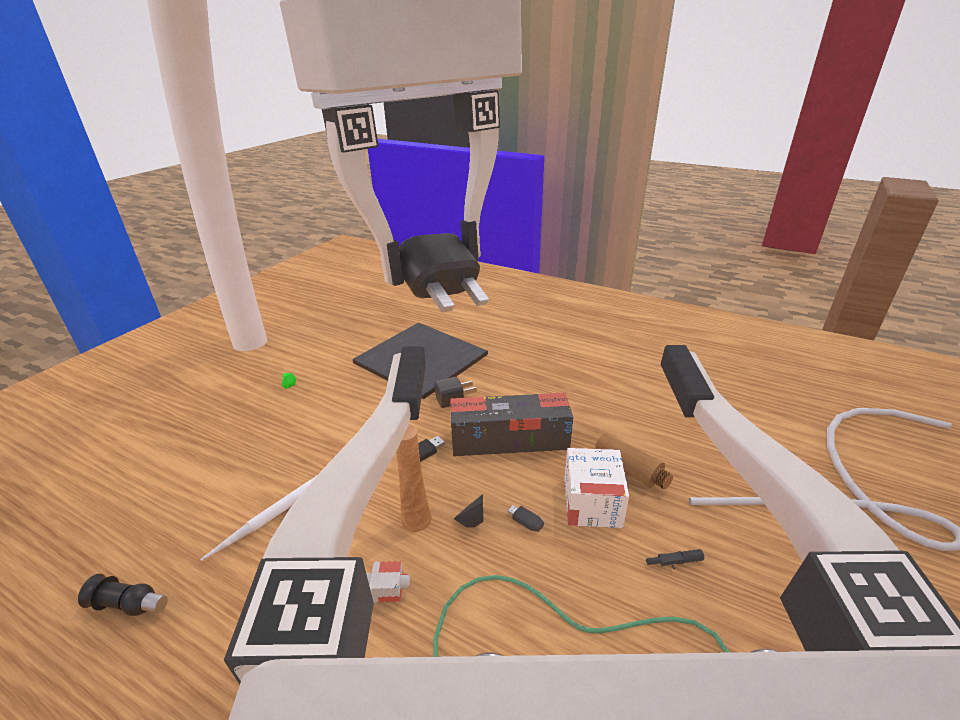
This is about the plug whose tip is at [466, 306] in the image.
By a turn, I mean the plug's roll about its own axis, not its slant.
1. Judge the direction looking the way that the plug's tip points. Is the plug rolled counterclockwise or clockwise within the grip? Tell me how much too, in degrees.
Counterclockwise, 10°
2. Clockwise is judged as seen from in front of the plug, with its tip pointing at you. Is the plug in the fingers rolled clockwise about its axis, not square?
Yes
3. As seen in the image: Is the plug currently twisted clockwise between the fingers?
Yes
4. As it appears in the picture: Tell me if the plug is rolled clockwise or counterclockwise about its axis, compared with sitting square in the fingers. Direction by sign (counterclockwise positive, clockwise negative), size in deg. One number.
-10
